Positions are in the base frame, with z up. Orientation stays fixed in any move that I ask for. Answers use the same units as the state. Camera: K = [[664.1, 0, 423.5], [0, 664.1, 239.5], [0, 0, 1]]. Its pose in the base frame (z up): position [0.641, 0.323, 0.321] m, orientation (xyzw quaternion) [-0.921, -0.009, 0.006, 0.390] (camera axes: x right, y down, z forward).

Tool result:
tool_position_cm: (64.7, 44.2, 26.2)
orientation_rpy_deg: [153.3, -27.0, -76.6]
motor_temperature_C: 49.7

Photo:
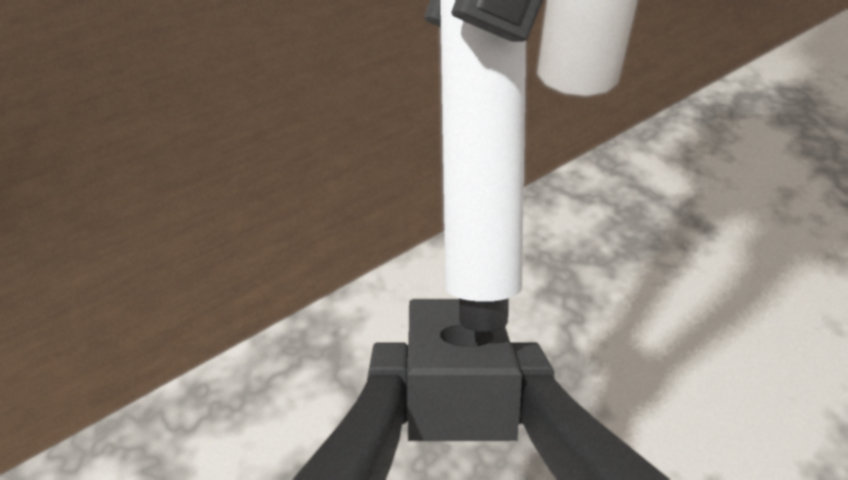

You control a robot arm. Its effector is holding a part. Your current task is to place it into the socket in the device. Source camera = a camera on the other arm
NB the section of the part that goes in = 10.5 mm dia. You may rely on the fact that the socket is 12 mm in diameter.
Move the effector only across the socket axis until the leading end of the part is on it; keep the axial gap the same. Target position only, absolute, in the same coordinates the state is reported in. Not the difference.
(64.4, 44.5, 26.0)
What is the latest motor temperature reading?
49.7 C
